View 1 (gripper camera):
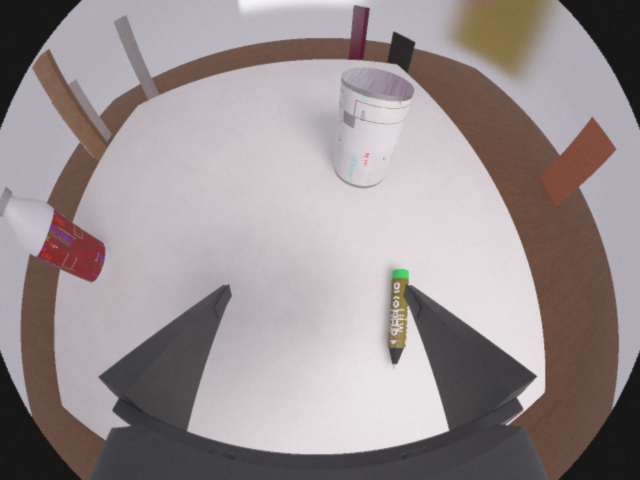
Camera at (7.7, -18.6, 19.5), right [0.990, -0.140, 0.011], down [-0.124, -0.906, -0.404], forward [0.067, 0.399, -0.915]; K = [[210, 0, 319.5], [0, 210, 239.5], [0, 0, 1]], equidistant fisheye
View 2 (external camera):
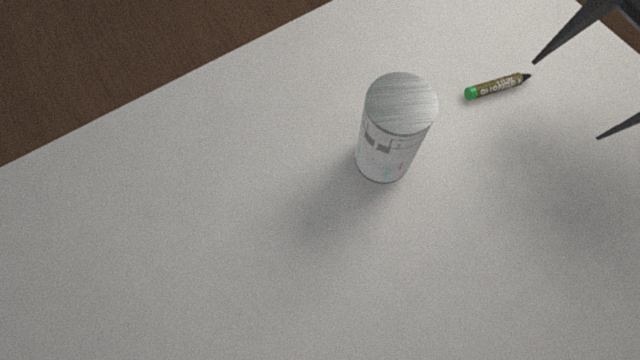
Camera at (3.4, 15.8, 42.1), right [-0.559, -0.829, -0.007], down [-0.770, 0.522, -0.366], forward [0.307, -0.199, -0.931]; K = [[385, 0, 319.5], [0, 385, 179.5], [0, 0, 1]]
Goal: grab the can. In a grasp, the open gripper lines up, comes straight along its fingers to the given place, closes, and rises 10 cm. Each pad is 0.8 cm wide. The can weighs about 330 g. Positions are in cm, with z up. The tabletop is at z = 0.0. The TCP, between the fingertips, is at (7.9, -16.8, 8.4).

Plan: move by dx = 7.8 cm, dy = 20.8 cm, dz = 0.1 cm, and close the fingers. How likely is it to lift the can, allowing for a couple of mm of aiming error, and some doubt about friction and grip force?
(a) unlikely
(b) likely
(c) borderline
b

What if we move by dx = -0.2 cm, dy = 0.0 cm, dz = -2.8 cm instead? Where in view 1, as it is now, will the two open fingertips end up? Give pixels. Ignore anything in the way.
(244, 297) and (386, 298)

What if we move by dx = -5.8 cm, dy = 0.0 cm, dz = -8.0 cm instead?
(208, 309) and (307, 315)

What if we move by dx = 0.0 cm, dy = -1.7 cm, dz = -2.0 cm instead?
(244, 322) and (398, 321)

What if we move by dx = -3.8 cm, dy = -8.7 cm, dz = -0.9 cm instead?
(199, 424) and (358, 440)

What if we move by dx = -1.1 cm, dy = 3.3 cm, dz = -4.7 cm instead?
(239, 262) and (359, 263)

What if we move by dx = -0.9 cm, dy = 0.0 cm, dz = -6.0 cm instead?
(248, 304) and (366, 305)

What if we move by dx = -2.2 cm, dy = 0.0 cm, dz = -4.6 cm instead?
(228, 302) and (354, 306)

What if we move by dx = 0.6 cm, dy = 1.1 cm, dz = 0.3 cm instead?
(238, 269) and (411, 269)
